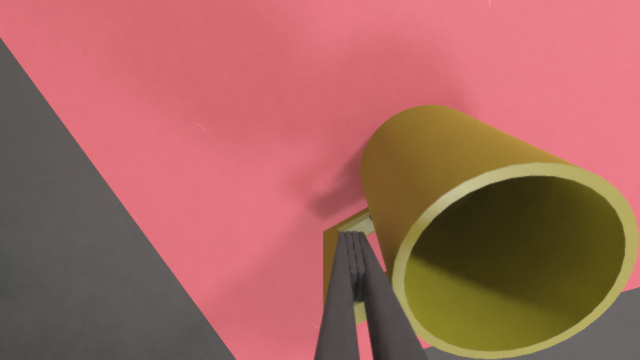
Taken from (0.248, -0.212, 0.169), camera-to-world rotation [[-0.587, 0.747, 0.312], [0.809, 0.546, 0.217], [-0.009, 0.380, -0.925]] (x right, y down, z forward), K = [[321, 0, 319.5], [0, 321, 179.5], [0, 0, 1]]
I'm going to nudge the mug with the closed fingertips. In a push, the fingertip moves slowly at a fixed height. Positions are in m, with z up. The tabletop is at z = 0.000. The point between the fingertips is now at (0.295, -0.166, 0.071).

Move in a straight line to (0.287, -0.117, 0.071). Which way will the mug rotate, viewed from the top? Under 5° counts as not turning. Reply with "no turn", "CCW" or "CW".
CCW

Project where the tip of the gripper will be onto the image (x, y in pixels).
(463, 293)
